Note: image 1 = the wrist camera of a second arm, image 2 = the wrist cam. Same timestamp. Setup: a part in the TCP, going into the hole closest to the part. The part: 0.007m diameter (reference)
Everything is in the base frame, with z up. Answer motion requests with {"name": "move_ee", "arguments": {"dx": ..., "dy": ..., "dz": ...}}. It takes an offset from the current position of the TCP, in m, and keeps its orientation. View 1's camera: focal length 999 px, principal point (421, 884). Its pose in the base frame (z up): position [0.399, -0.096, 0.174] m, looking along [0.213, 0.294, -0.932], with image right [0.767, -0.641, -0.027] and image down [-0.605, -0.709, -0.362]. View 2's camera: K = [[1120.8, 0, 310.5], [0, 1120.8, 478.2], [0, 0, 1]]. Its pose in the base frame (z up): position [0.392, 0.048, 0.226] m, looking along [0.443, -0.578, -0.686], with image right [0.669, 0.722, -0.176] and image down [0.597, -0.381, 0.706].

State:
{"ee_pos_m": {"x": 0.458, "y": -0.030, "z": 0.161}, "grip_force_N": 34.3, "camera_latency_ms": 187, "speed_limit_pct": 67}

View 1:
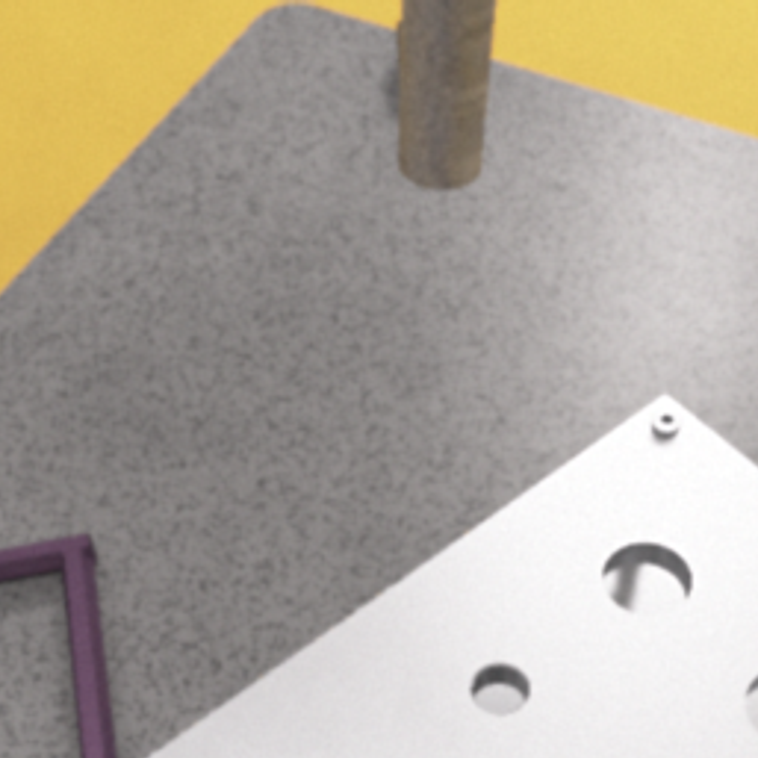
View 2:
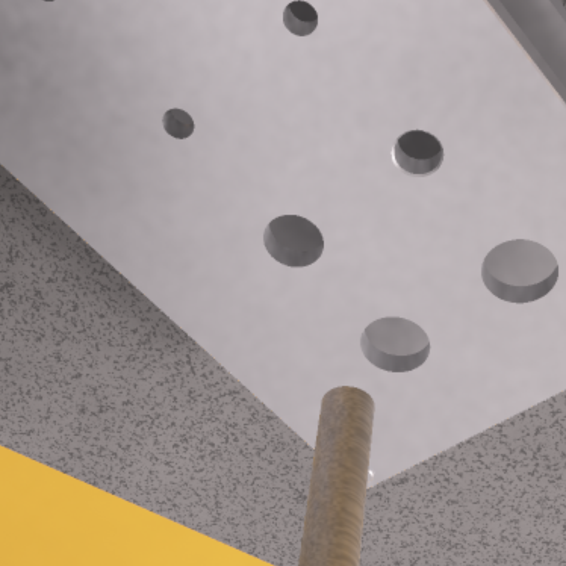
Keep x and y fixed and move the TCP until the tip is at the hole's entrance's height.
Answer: {"name": "move_ee", "arguments": {"dx": 0.000, "dy": 0.000, "dz": -0.080}}

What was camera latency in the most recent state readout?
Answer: 187 ms
